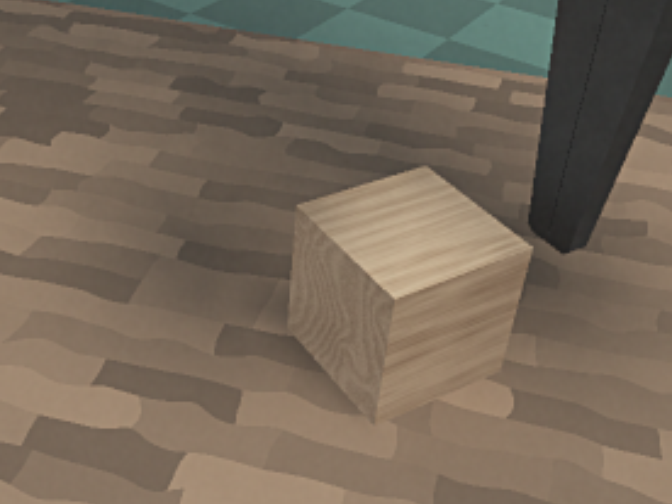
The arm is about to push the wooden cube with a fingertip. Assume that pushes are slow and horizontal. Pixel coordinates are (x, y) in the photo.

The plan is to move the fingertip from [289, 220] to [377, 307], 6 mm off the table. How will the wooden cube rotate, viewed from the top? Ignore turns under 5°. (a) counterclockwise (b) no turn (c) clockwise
b
